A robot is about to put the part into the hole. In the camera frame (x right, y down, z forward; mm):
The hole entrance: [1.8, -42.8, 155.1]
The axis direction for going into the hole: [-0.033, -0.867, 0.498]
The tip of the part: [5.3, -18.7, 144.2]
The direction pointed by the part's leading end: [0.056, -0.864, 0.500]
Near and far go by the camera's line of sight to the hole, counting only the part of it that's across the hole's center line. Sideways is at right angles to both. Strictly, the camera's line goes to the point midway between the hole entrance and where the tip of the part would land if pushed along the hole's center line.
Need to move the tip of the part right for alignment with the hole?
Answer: no

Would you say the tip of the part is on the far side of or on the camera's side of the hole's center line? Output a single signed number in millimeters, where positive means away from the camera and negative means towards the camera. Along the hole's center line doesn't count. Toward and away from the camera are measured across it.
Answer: 2.7

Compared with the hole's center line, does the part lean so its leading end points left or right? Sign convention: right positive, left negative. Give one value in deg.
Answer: 5
